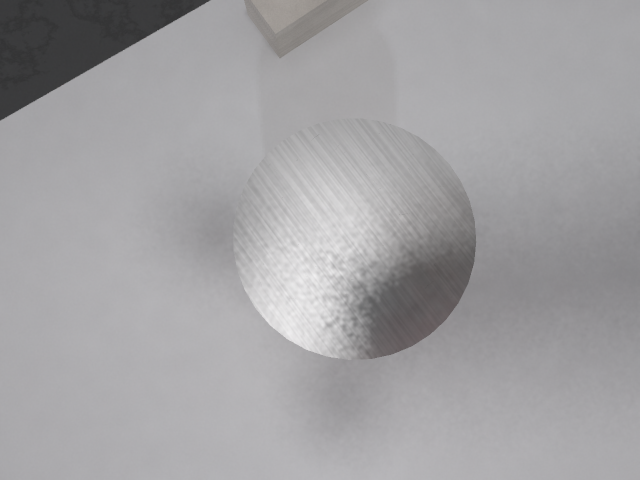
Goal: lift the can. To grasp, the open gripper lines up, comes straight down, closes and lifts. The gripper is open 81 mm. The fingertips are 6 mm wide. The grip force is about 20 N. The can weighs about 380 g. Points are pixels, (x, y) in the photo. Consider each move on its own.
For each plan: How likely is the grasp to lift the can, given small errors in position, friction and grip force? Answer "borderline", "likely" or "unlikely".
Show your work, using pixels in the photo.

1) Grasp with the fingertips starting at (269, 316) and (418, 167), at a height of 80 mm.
Way in: clear.
The fingers overlap it by 30 mm from their tips.
Width at the pads: 73 mm
Once gripped, the pads press on it head-on.
Weight: about 380 g
Center of mass: (343, 249), 5 mm horizontally from the middle of where it's gripped
The pads can hold that.
Answer: likely

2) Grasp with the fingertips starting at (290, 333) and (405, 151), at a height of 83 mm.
Way in: clear.
The fingers overlap it by 27 mm from their tips.
Width at the pads: 73 mm
Once gripped, the pads press on it head-on.
Weight: about 380 g
Center of mass: (343, 249), 2 mm horizontally from the middle of where it's gripped
The pads can hold that.
Answer: likely

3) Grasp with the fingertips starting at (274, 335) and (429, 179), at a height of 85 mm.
Way in: clear.
The fingers overlap it by 25 mm from their tips.
Width at the pads: 73 mm
Once gripped, the pads press on it about 5° from head-on.
Weight: about 380 g
Center of mass: (343, 249), 5 mm horizontally from the middle of where it's gripped
The pads can hold that.
Answer: likely

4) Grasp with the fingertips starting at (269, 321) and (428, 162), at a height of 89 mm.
Way in: clear.
The fingers overlap it by 21 mm from their tips.
Width at the pads: 73 mm
Once gripped, the pads press on it head-on.
Weight: about 380 g
Center of mass: (343, 249), 2 mm horizontally from the middle of where it's gripped
The pads can hold that.
Answer: likely

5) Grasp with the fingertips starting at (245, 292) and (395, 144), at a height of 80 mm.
Way in: clear.
The fingers overlap it by 30 mm from their tips.
Width at the pads: 69 mm
Once gripped, the pads press on it about 20° from head-on.
Weight: about 380 g
Center of mass: (343, 249), 14 mm horizontally from the middle of where it's gripped
The pads can hold that.
Answer: likely
